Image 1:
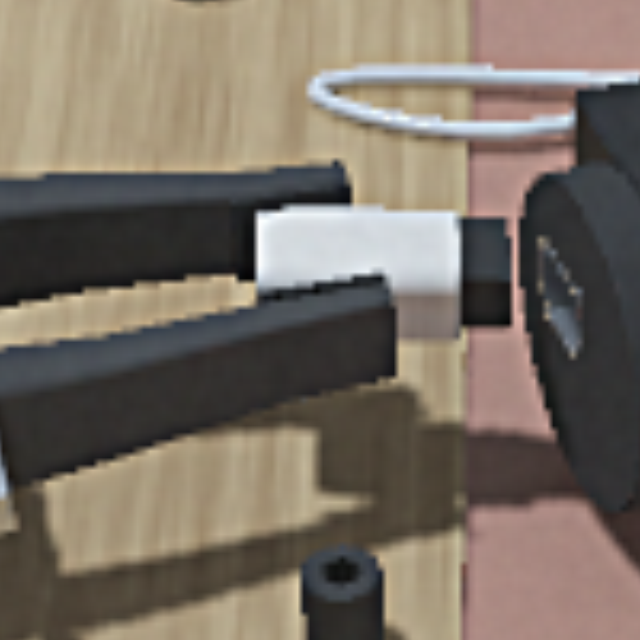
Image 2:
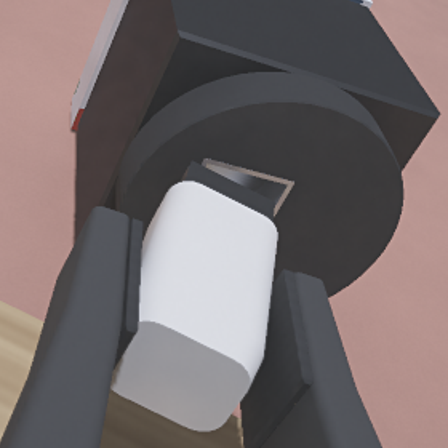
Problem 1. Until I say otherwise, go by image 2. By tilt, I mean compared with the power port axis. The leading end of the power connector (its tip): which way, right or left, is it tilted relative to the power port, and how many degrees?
Right, 14.1°
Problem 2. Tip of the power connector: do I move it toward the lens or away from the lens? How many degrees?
Toward the lens, 11.5°
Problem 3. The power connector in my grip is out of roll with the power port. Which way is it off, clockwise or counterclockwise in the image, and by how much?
Clockwise, by 2.1°.
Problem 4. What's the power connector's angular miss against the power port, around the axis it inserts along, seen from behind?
2.1 degrees clockwise
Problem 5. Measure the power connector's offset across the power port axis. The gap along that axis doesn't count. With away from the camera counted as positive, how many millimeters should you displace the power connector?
6.2 mm
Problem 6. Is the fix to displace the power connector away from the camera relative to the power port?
Yes
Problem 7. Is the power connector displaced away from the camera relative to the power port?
No
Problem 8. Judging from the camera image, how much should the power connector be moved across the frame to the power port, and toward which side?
3.7 mm toward the right
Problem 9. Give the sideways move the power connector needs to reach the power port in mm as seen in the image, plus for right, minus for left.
+3.7 mm
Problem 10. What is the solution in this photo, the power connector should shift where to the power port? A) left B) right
B
